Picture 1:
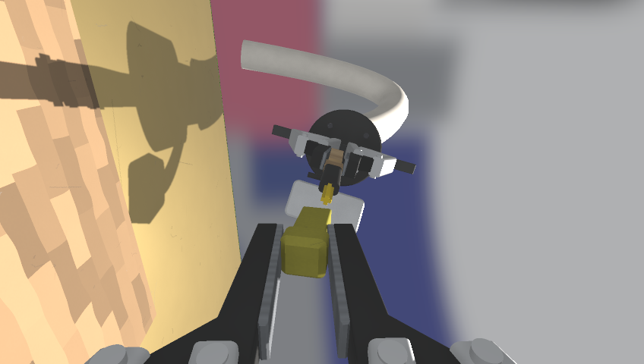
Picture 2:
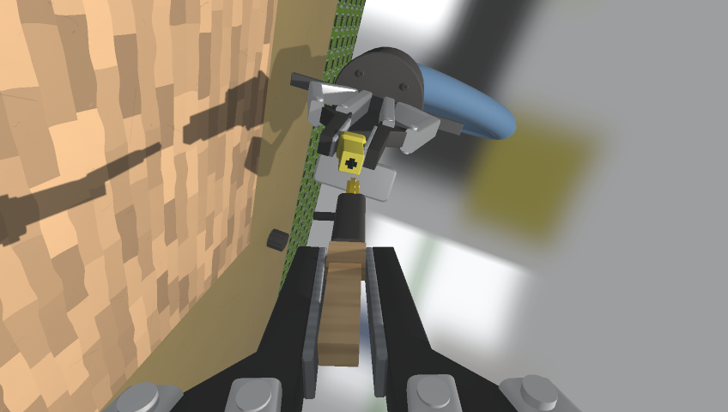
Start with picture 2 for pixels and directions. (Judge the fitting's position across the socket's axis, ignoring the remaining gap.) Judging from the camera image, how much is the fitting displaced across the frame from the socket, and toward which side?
0.7 mm toward the right
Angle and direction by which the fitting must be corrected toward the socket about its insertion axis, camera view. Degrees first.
12.3° clockwise
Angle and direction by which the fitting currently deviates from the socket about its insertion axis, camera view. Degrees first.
12.3° counterclockwise
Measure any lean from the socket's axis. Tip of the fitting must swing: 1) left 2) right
1
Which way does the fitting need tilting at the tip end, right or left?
Left
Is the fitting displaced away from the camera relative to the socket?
No
